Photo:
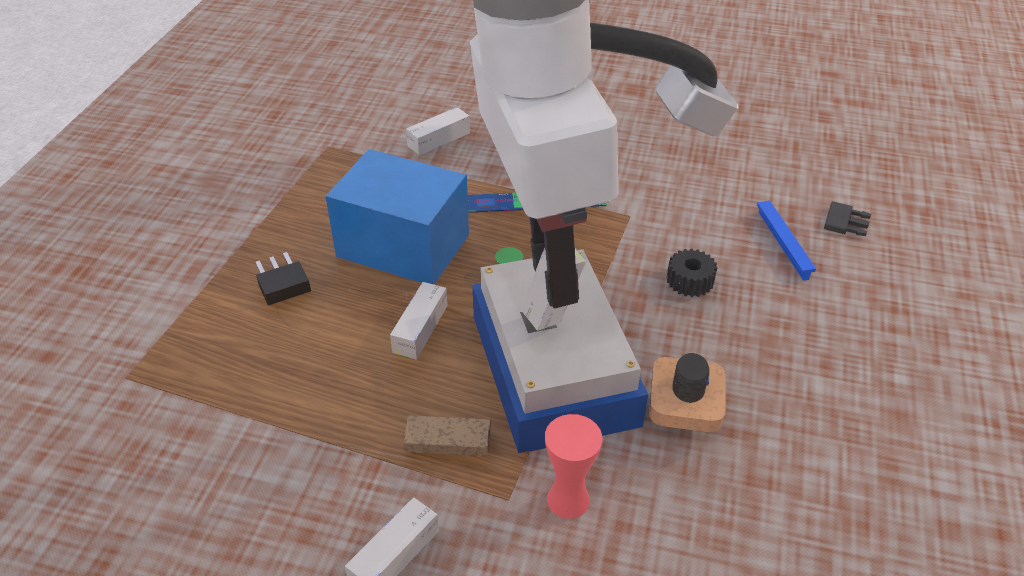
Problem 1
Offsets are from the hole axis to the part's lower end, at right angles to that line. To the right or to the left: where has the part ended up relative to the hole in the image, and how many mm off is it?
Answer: To the right, 1.5 mm

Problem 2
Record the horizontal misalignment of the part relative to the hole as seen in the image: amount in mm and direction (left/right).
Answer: 1.5 mm right

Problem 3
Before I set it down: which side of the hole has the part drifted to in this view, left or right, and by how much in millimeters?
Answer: Right, 1.5 millimeters

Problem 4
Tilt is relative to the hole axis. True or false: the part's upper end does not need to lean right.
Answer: true

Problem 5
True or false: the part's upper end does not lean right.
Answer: false

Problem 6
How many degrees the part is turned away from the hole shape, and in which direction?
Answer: 19.5° counterclockwise

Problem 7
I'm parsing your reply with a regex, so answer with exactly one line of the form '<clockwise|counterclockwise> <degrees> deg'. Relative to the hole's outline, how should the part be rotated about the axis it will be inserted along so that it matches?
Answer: clockwise 19.5 deg

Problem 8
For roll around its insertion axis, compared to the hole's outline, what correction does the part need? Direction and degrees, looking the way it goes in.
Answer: Clockwise 19.5°

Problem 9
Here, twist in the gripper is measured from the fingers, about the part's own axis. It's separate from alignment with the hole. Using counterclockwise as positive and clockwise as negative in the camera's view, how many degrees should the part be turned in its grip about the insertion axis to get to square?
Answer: -20.5°

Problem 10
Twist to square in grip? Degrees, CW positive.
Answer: +20.5°

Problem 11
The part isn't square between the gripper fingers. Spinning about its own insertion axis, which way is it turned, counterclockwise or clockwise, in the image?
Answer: counterclockwise

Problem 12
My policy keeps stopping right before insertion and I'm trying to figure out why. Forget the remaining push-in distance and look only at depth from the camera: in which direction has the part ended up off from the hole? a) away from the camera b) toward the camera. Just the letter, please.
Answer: b
